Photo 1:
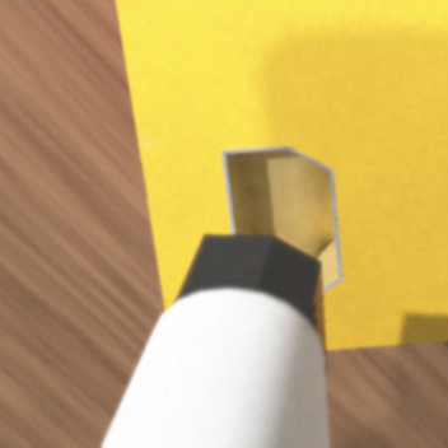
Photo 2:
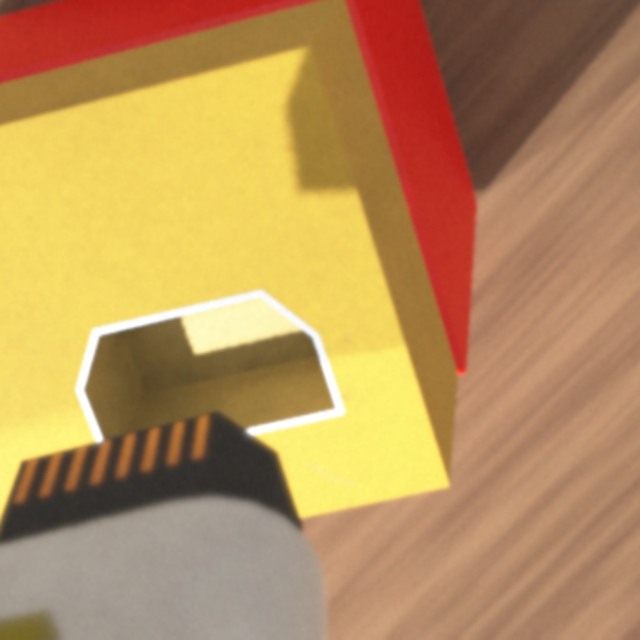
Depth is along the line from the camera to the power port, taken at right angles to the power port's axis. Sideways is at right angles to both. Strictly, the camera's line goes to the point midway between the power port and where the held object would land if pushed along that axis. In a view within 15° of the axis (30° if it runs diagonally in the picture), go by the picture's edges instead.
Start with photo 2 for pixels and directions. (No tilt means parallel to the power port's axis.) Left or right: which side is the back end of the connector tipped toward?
Right
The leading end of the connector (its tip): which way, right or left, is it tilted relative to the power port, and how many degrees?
Left, 9°
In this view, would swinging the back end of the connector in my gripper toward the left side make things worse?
No
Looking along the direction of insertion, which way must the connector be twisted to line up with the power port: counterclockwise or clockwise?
counterclockwise
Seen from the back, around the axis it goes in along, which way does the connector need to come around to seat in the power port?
Counterclockwise
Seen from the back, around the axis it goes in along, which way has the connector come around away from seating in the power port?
Clockwise
